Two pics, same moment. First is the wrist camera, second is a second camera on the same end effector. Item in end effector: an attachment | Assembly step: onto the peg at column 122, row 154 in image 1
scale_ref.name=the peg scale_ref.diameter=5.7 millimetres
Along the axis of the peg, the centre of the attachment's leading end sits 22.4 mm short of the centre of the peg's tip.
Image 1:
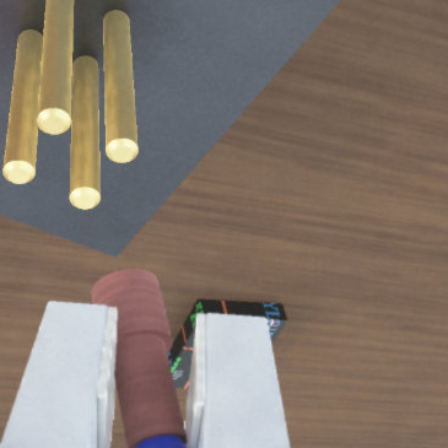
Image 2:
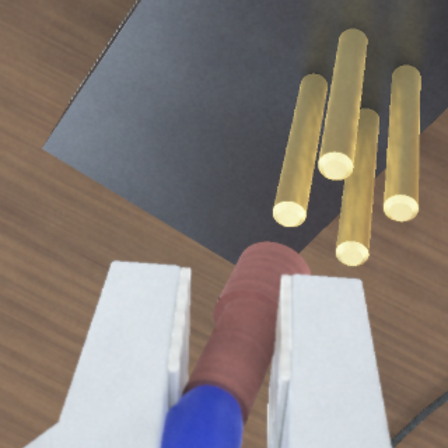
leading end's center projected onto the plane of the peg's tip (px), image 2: [293, 177]

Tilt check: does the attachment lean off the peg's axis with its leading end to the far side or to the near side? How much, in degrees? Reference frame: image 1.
near side, 5.3 degrees

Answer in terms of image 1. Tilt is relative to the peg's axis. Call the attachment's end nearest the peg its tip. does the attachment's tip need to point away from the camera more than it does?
yes
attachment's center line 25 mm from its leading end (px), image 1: [155, 433]
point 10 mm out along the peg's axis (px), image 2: [280, 257]
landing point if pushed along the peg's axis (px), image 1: [120, 190]
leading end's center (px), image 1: [124, 287]
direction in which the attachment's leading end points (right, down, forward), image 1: [-0.20, -0.73, 0.65]
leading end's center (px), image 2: [275, 271]
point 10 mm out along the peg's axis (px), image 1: [124, 194]
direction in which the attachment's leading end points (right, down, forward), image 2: [0.31, -0.46, 0.84]

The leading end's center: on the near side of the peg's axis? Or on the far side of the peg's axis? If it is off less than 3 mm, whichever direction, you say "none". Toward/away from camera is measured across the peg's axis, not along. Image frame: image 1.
far side

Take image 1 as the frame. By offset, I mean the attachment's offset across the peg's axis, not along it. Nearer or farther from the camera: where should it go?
nearer

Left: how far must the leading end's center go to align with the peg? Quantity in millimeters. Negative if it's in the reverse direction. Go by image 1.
-1
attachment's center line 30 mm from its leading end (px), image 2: [205, 425]

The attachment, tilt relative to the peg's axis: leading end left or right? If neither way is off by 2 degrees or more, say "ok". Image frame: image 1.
left

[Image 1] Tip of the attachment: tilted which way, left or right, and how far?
7.9° to the left
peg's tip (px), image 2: [288, 217]

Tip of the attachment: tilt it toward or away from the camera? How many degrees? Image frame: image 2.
Toward, 4.3°

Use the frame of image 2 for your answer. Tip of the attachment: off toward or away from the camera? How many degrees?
Away, 4.3°
